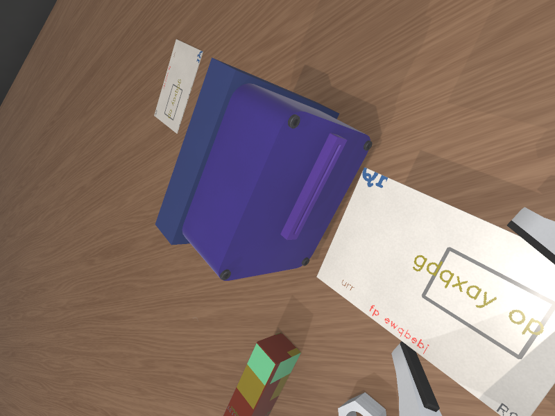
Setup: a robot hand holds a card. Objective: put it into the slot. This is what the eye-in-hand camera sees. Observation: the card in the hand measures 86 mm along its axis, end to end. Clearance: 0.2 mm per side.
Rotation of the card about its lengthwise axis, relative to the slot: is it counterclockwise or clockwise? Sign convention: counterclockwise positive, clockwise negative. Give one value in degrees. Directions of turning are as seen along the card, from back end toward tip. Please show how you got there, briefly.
Across its tip, its midline runs from [318, 274] to [363, 170]
Matched to the slot, that would run from [318, 274] to [363, 170]
So it's rolled about 0°
Final answer: 0

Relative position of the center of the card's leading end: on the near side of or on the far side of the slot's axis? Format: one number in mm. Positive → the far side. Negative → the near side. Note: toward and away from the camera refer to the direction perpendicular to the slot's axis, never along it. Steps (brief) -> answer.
Tip at [339, 224], slot at [315, 191]
Gap along the axis ≈ 32.0 mm
Pushed straight in, it lands at [291, 188]
Its miss has a component of 21.4 px to the near side
Scale that way ≈ 1.06 px/mm
Offset = 21.4 / 1.06 = 20.2 mm
Final answer: -20.2

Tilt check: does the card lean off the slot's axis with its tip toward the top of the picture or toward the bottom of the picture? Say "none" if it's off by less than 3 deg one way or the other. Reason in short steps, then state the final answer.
Tip at [339, 224]
50 mm back along its center line: [449, 290]
If it were straight, that would be at [442, 301]
The difference has a component of 13.1 px toward the top of the picture
At about 2.83 px/mm, that's 13.1 / 2.83 = 4.6 mm
Its back end leans asin(4.6 / 50) = 5° that way, so its tip points toward the bottom of the picture
Final answer: down
